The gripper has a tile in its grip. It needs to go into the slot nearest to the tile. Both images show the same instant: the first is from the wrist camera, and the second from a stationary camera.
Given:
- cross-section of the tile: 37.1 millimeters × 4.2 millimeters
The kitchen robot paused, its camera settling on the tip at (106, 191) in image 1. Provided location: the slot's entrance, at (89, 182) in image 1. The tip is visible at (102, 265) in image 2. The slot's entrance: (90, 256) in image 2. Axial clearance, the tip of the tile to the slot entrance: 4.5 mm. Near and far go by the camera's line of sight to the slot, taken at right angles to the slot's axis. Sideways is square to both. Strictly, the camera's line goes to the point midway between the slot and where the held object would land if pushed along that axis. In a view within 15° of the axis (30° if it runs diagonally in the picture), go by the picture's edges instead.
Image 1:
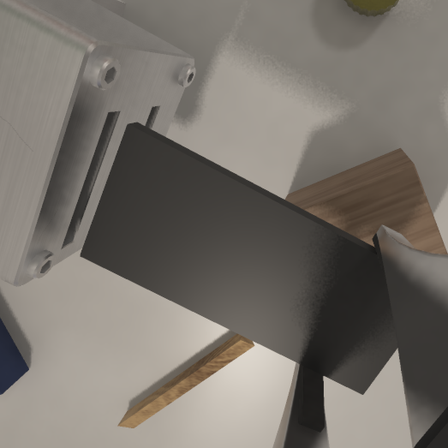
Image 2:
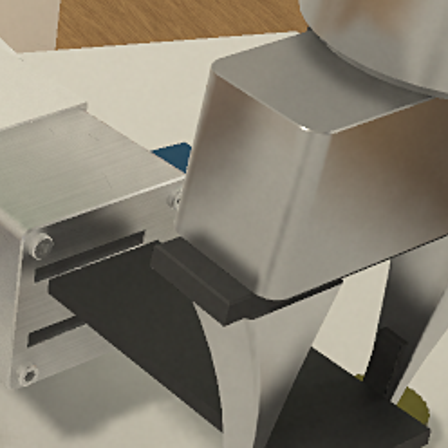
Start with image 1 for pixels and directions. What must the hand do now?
It's lined up and straight, so guide it straight in.
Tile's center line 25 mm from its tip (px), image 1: (200, 238)
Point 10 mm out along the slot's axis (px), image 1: (127, 202)
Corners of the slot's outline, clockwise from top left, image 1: (108, 112), (119, 111), (73, 241), (61, 248)
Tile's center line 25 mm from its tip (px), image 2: (174, 318)
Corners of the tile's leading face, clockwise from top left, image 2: (48, 279), (156, 239), (155, 252), (46, 292)
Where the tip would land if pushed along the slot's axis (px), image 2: (90, 256)
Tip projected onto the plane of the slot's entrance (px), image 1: (89, 182)
